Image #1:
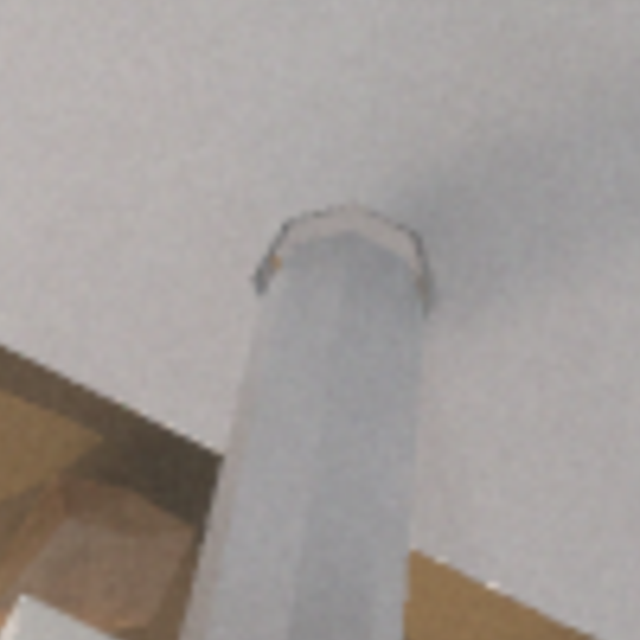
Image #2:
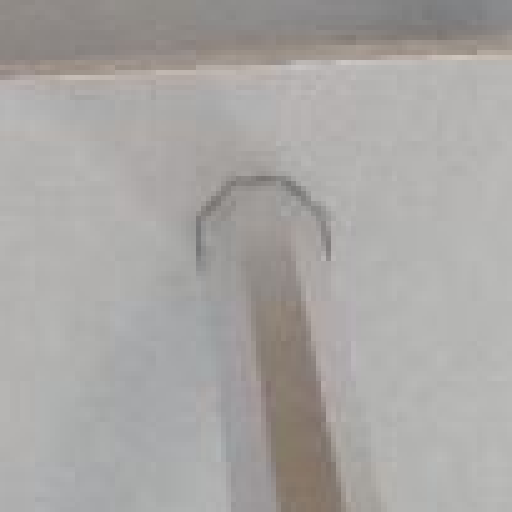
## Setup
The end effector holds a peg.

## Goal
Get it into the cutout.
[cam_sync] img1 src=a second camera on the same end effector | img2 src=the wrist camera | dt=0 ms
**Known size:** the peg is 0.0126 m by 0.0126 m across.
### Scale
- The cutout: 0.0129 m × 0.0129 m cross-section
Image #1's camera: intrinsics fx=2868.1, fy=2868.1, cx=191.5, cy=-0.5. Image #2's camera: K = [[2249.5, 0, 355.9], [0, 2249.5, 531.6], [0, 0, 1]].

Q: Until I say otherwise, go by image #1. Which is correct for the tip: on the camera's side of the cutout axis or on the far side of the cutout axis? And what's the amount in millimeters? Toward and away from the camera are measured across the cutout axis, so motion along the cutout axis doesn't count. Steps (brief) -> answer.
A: Image #1: tip at [343, 307], cutout at [345, 287]
Image #2: tip at [260, 242], cutout at [263, 241]
Let g be the gap along the axis, d the offset away from image #1's camera, and s the offset to the right in image #1
s ≈ -0.1 mm
In image #1 it looks 1.6 mm out along the axis: 0.43 g + 0.9 d = 1.6
In image #2 it looks 0.1 mm out along the axis: 0.33 g - 0.81 d + 0.49 s = 0.1
Solving: g = 2.2 mm, d = 0.7 mm
So: 0.7 mm to the far side
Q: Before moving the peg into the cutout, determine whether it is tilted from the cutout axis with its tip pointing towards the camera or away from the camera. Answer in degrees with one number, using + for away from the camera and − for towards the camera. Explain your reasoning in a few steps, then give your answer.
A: If it were straight, the peg would be seen about 26° from end-on
It's seen about 20° from end-on
Its rear end leans 26 - 20 = 6° towards the camera, so its tip points away from the camera
So: 6
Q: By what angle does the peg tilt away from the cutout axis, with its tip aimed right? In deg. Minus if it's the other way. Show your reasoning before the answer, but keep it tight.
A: Tip at [343, 307]
50 mm back along its center line: [302, 569]
If it were straight, that would be at [326, 636]
The difference has a component of 26.7 px left
At about 15.15 px/mm, that's 26.7 / 15.15 = 1.8 mm
Its rear end leans asin(1.8 / 50) = 2° that way, so its tip points right
So: 2
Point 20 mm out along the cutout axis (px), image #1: [340, 399]
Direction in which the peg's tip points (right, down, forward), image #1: [0.10, -0.24, 0.96]
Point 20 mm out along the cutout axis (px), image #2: [260, 307]
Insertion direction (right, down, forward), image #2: [-0.03, -0.45, 0.89]
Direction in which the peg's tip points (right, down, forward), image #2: [-0.10, -0.51, 0.86]
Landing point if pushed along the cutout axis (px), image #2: [260, 235]
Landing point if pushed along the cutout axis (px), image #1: [344, 295]
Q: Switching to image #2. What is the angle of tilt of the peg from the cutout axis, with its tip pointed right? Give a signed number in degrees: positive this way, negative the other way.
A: -5
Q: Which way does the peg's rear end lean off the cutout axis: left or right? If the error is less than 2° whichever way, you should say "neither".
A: Right
